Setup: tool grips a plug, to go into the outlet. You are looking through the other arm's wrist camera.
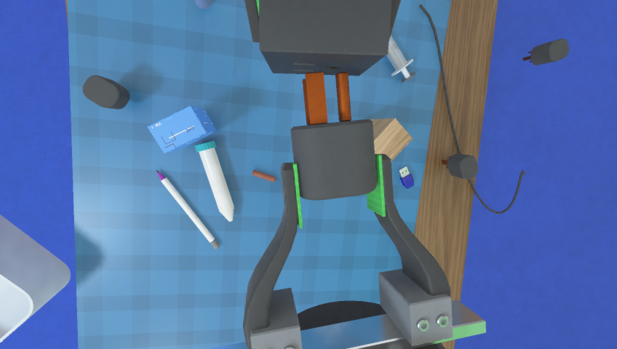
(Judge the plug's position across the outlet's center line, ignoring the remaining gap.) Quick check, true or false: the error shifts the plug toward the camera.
True

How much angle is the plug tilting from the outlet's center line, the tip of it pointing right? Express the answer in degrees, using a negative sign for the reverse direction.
-7

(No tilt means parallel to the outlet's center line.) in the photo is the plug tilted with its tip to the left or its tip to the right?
left

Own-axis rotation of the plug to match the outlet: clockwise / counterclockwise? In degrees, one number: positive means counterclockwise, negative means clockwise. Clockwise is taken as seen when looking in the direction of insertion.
4
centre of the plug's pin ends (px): [325, 74]
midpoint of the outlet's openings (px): [316, 67]
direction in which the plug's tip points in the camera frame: [-0.10, -0.98, -0.18]
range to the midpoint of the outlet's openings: 11.5 cm
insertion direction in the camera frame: [0.02, -0.98, -0.18]
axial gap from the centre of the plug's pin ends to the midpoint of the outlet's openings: 3 mm
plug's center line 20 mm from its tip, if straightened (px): [323, 129]
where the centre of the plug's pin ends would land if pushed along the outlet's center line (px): [326, 65]
